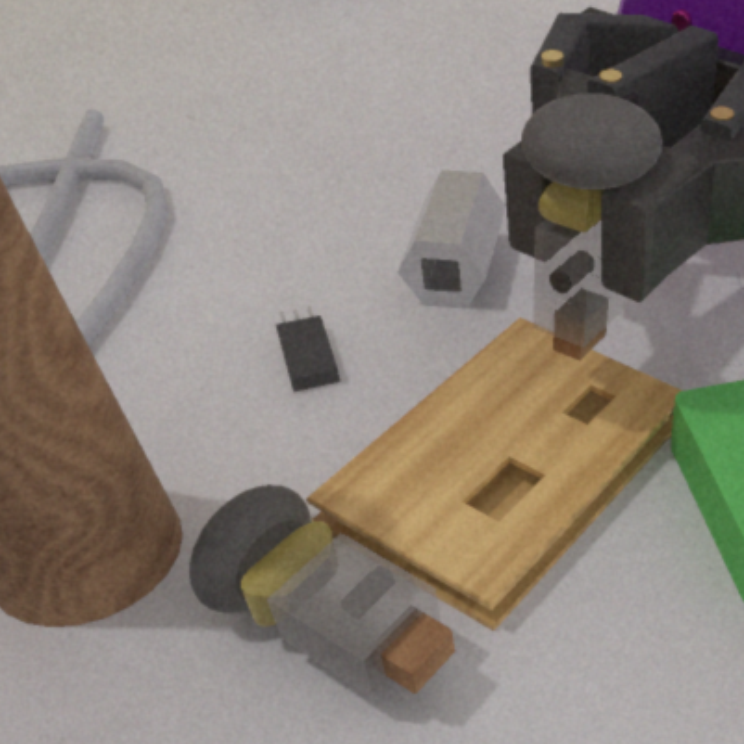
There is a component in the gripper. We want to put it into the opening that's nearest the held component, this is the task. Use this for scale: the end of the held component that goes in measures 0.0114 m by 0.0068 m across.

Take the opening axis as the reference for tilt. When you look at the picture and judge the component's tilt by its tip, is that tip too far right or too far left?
The tip is too far left.

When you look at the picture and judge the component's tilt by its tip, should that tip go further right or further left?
The tip should go further right.

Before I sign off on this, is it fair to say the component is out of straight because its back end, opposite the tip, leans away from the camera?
Yes

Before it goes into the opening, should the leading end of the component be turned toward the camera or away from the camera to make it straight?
away

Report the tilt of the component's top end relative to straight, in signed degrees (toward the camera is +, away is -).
-5°

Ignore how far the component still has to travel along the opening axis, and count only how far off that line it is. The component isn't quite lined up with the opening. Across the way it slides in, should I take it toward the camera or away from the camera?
toward

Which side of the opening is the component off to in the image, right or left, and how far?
Left, 2 mm

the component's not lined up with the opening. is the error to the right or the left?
to the left

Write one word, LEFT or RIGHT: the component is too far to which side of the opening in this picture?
LEFT
